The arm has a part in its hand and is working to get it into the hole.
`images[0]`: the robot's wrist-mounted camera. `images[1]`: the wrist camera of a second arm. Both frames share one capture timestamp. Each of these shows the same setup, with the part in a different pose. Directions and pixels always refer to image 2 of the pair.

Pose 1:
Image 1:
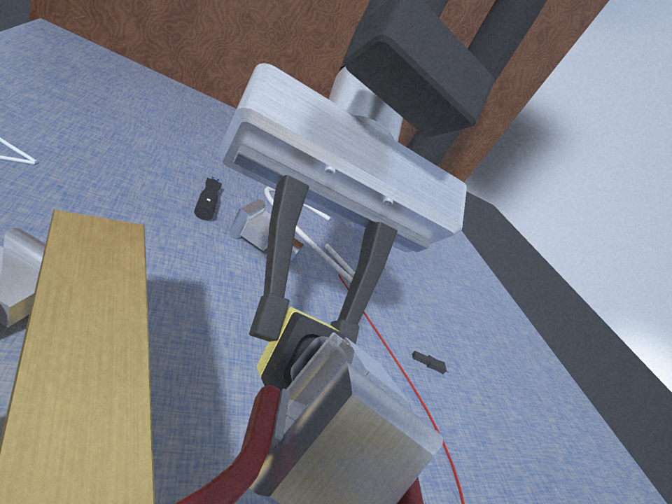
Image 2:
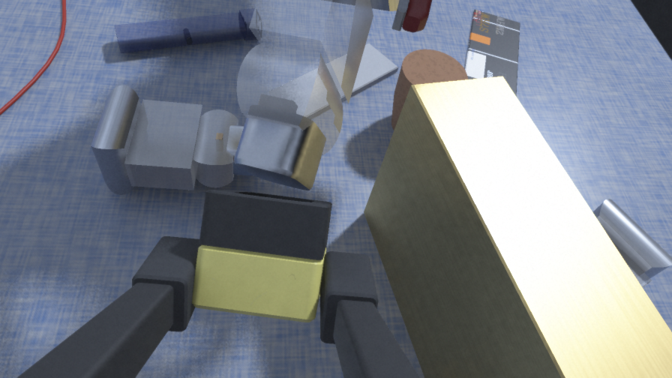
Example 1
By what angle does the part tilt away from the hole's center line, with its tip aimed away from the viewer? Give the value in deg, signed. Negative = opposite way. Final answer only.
-6
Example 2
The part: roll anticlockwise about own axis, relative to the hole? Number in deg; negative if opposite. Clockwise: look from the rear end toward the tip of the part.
-11
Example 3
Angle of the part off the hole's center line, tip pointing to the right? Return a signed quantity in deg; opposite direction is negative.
-9
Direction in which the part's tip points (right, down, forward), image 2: [-0.27, 0.96, -0.12]

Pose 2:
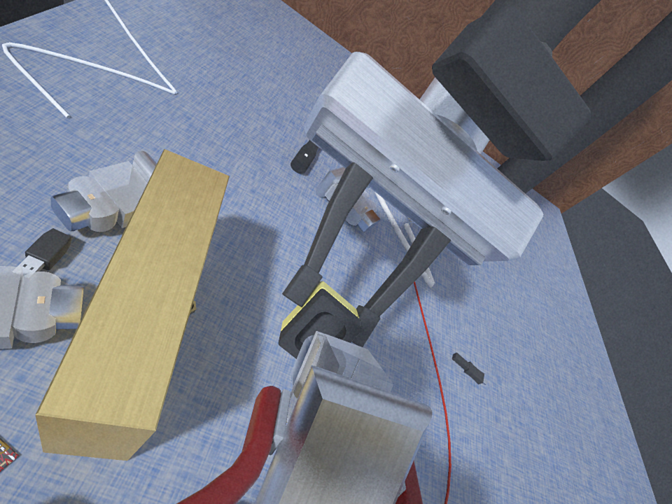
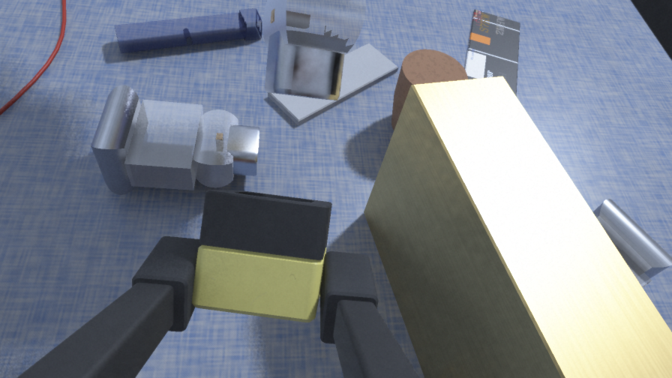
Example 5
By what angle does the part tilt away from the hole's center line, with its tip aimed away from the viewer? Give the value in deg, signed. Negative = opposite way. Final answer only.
10
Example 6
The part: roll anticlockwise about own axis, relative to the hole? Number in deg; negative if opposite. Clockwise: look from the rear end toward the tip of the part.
19
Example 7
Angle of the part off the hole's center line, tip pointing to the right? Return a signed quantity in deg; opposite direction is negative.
1
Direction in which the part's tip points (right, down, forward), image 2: [-0.12, 0.98, 0.17]

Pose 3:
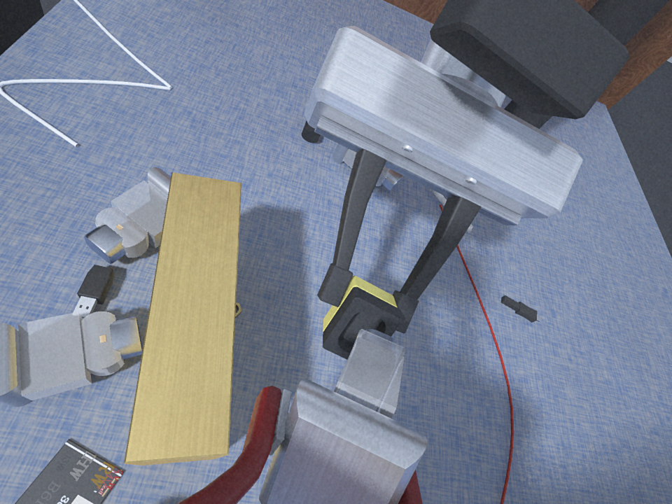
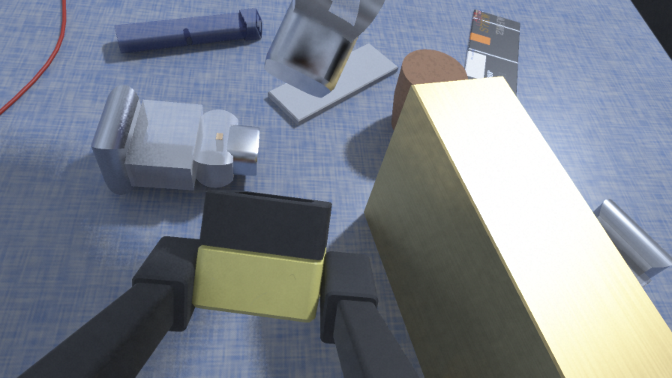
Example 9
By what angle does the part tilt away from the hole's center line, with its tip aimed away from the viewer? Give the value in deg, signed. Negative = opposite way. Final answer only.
2
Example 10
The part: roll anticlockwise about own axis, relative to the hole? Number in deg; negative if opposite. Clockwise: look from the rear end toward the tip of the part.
12
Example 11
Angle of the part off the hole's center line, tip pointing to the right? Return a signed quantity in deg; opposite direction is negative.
-17
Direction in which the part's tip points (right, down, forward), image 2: [-0.42, 0.91, 0.00]

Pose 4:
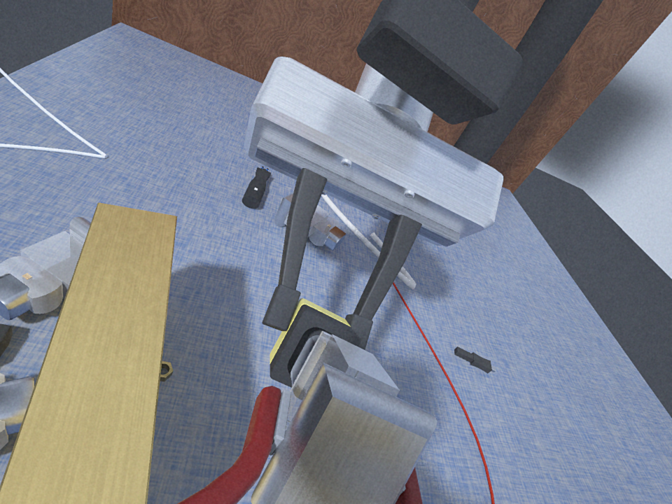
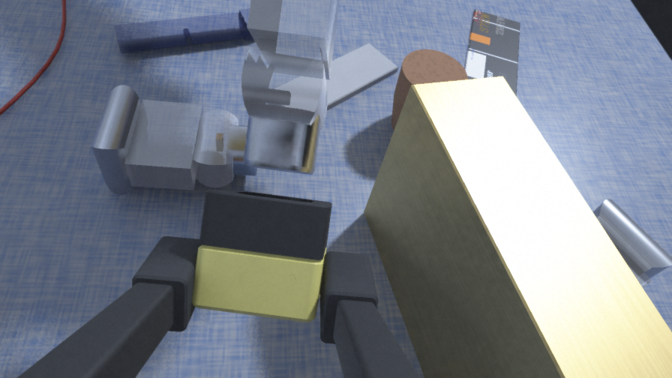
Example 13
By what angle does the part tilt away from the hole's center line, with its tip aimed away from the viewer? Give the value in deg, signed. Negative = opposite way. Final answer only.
0
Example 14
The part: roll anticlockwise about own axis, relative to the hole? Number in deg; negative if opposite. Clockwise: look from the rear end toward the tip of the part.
0
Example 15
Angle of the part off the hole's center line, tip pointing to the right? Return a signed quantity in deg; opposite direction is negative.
0
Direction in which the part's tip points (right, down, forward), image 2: [-0.13, 0.99, 0.00]

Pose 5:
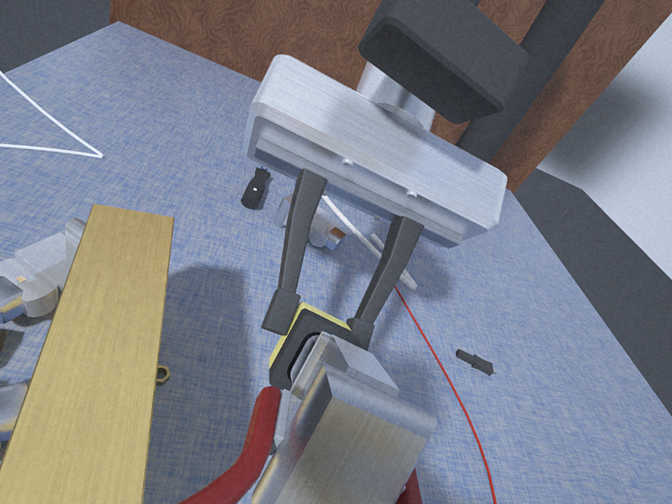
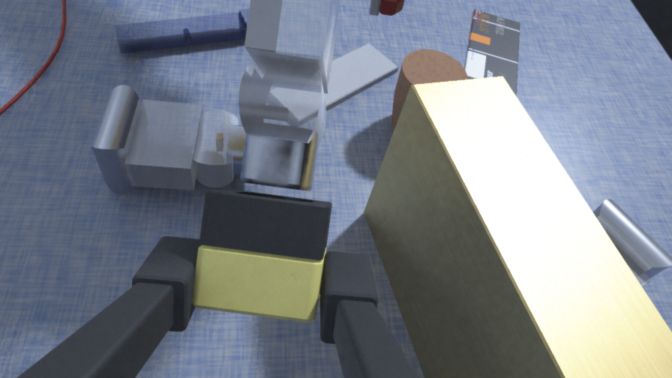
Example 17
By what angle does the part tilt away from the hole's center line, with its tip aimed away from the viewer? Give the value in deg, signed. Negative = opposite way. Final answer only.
0
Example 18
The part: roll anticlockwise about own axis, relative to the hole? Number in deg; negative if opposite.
0
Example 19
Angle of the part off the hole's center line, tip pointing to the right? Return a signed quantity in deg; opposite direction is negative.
0
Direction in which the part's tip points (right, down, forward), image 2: [-0.13, 0.99, 0.00]

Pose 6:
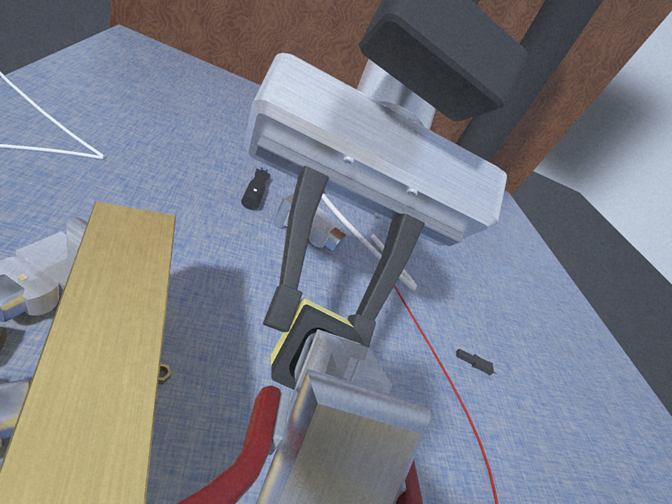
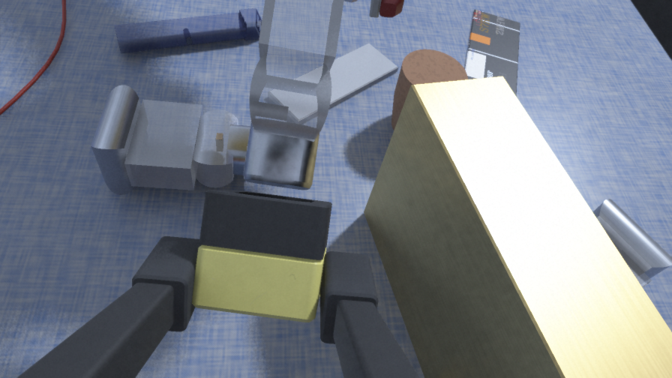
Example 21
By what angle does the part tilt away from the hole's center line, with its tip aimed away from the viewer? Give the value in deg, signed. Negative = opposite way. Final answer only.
-3
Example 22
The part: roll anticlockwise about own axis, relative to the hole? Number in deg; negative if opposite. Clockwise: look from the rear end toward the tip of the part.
8
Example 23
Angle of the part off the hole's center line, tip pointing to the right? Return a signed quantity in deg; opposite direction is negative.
-1
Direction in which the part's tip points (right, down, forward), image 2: [-0.14, 0.99, -0.05]
